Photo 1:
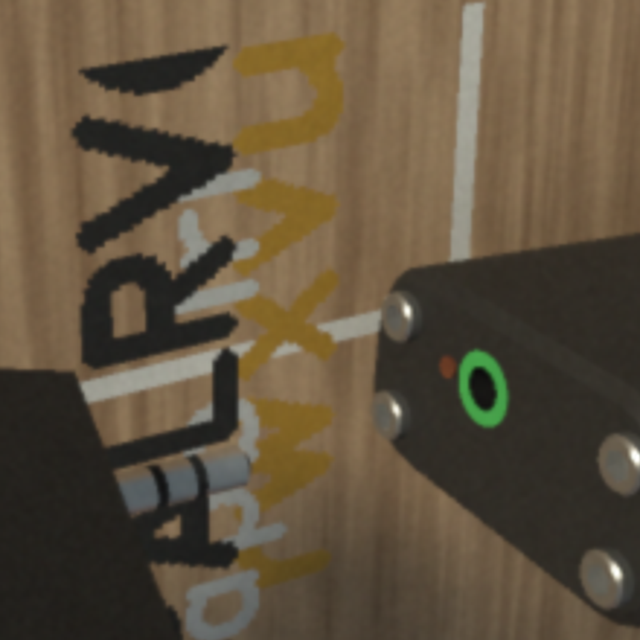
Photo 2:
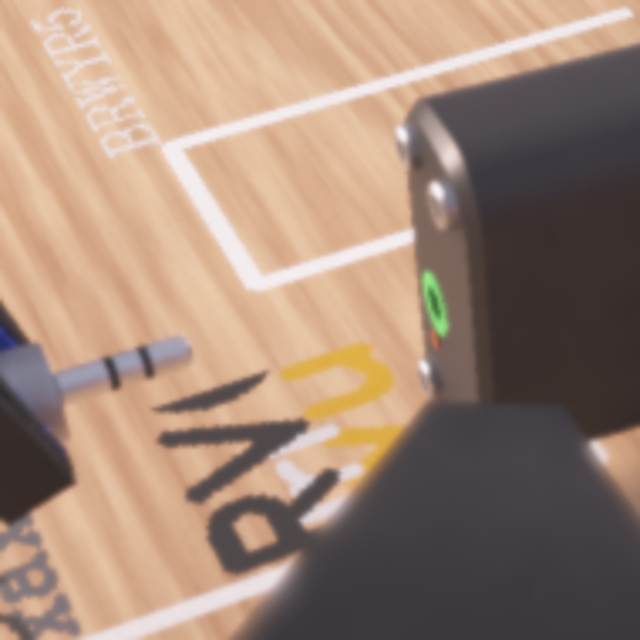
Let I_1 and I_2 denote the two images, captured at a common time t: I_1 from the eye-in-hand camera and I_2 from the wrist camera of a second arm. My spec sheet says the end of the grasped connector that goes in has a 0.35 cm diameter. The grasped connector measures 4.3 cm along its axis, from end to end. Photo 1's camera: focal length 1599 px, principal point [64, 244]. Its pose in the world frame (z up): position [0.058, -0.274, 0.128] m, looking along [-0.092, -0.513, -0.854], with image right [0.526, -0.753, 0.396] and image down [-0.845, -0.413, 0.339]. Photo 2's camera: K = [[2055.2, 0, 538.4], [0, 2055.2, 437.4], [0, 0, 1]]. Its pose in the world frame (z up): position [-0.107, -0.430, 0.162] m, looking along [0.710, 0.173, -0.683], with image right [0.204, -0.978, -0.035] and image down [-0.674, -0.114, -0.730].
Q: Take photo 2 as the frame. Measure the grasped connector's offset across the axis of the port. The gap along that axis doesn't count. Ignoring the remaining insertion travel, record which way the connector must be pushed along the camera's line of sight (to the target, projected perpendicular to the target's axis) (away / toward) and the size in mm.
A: Away, 3 mm
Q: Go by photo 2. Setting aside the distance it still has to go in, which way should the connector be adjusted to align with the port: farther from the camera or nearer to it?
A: Farther
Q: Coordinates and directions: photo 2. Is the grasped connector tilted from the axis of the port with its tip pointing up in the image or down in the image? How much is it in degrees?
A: up, 1.8 degrees
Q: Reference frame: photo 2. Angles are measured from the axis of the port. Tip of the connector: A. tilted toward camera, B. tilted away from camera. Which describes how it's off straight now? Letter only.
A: B
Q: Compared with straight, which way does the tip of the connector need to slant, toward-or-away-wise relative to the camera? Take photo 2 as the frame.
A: Toward the camera
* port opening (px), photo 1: [482, 388]
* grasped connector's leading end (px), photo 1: [244, 464]
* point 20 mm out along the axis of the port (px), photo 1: [288, 425]
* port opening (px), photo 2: [435, 303]
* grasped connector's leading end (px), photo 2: [190, 348]
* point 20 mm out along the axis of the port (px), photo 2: [251, 354]
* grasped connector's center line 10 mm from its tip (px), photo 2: [93, 378]
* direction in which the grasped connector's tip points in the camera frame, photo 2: [0.91, -0.31, 0.28]
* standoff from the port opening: 26 mm
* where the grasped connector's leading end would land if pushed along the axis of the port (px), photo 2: [434, 281]
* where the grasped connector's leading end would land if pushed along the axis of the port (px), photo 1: [506, 412]
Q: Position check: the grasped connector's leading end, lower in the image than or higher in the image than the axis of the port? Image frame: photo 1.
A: lower
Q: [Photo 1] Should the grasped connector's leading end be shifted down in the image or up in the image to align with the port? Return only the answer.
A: up
